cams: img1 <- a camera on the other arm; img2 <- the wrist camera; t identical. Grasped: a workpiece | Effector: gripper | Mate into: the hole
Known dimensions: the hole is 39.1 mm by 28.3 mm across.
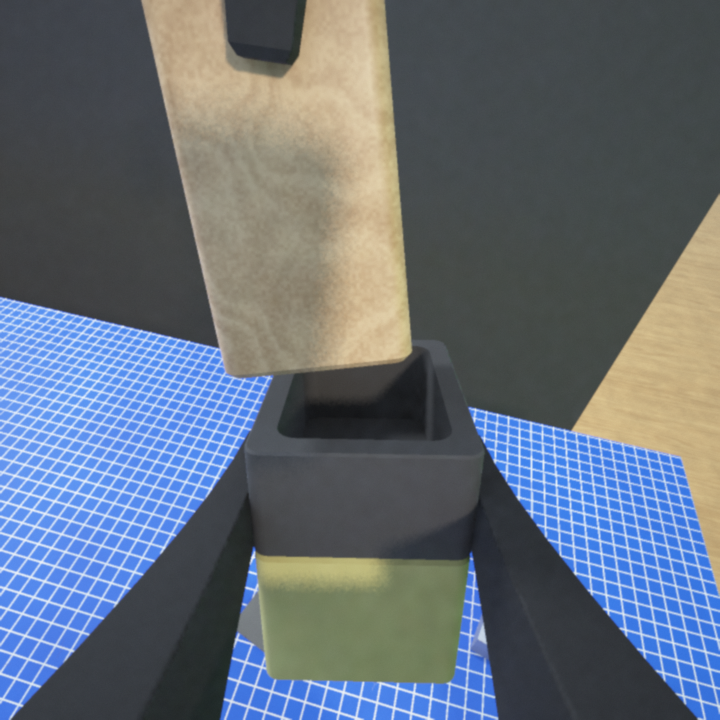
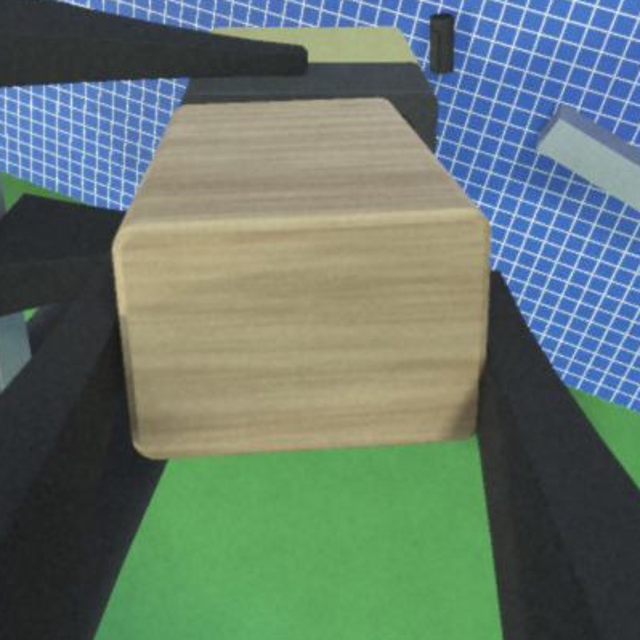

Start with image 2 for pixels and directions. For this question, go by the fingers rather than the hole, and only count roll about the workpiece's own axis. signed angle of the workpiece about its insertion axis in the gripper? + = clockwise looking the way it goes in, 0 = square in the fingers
-4°
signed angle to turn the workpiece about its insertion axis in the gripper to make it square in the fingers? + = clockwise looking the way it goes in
+4°
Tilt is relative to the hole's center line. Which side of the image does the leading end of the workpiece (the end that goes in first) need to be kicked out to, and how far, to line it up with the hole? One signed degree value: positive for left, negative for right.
-3°
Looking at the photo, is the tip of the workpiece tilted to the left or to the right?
To the left.
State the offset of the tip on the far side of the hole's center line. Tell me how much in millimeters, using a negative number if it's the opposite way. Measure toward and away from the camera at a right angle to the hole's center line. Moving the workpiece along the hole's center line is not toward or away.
-7.0
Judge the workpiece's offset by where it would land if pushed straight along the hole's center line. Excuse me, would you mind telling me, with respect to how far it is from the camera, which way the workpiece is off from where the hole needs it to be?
Too near the camera
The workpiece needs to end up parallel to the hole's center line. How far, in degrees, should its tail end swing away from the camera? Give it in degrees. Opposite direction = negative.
+7
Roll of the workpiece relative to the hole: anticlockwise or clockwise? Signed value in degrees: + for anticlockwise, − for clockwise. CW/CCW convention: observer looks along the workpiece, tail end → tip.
+1
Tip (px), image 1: (326, 332)
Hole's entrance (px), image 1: (365, 383)
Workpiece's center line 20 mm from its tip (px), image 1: (309, 213)
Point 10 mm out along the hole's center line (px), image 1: (366, 334)
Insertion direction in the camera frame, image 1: [-0.01, 0.91, 0.40]
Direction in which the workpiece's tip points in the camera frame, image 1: [0.11, 0.93, 0.35]
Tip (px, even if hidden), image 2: (285, 176)
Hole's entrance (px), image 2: (309, 184)
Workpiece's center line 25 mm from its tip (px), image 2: (291, 226)
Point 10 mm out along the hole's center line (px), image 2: (310, 207)
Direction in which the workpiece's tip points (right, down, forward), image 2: [-0.06, -0.29, 0.95]
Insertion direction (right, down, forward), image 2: [-0.01, -0.41, 0.91]
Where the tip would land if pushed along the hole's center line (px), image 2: (285, 150)
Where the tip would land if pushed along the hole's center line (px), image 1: (327, 393)
